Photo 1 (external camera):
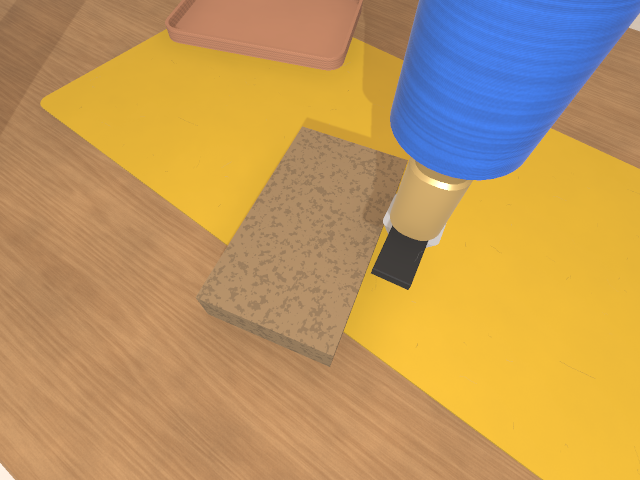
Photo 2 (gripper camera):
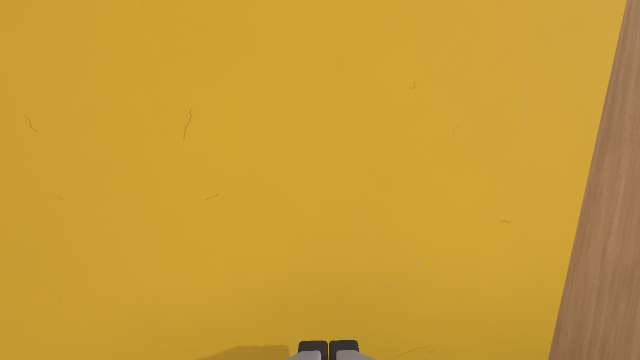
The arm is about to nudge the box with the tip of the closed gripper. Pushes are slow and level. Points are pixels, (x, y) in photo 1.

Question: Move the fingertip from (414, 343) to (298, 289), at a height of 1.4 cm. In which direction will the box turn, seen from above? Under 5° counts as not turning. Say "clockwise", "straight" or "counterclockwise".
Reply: clockwise
